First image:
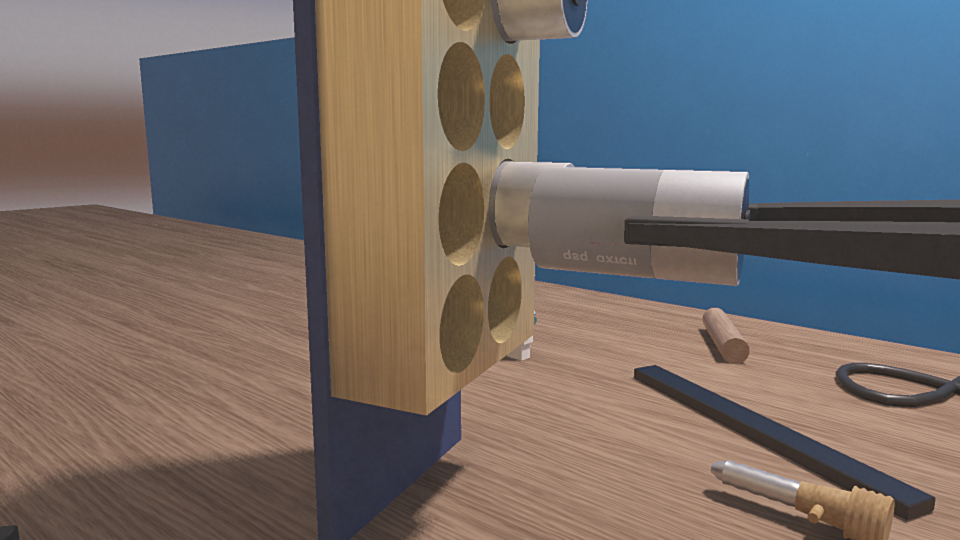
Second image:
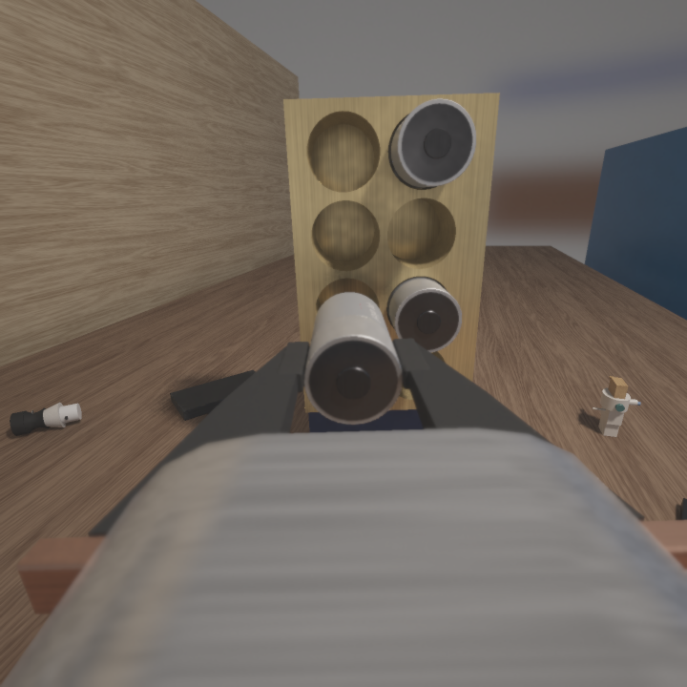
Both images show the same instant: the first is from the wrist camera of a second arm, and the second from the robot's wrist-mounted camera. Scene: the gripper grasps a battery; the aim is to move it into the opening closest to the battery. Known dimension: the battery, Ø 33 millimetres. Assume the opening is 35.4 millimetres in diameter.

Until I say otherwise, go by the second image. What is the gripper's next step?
It's lined up and straight, so guide it straight in.
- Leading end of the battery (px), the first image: (545, 217)
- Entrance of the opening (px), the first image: (462, 214)
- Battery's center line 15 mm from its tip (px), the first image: (589, 220)
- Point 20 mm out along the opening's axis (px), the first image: (516, 217)
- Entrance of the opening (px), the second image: (347, 310)
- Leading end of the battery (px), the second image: (349, 325)
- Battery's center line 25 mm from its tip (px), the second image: (350, 344)
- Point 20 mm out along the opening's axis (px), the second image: (348, 321)
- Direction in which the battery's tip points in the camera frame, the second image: [-0.01, -0.35, 0.94]
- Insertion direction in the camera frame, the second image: [-0.01, -0.35, 0.94]
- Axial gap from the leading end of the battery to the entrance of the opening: 29.8 mm
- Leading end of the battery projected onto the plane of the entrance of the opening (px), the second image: (347, 309)
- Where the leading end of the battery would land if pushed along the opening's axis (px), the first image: (463, 212)
